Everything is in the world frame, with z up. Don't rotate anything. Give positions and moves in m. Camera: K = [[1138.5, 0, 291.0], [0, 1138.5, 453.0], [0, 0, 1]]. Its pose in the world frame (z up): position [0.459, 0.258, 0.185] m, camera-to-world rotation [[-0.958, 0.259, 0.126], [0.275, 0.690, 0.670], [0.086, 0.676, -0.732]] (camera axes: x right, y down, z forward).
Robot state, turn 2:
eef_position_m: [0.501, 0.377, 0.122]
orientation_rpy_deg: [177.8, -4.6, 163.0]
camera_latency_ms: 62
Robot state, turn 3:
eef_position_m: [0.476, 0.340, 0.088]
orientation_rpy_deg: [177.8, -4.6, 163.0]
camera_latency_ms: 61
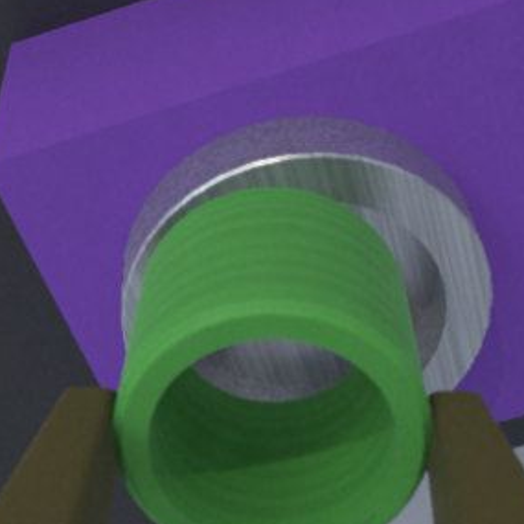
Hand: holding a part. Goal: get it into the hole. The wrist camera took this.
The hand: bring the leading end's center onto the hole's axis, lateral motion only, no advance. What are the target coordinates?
[0.473, 0.351, 0.088]
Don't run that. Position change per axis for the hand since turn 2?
[-0.025, -0.037, -0.034]
